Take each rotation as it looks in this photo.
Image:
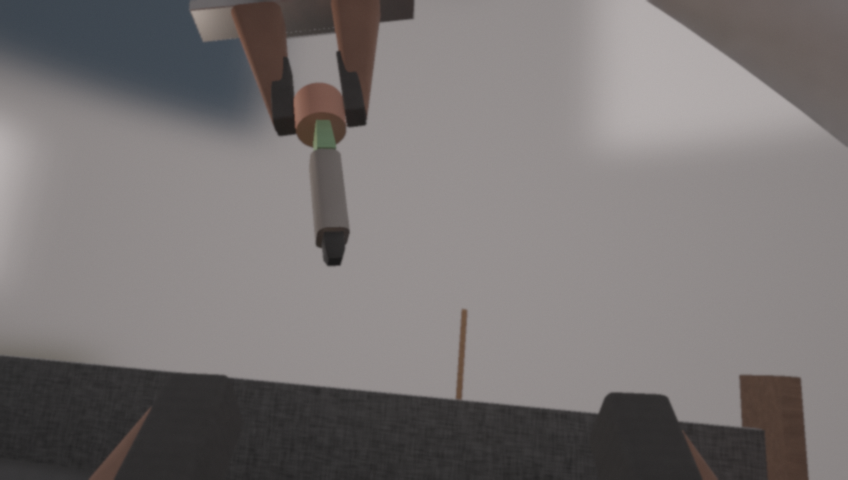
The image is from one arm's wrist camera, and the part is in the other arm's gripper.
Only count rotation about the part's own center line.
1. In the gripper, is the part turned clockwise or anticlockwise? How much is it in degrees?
clockwise, 13.3 degrees
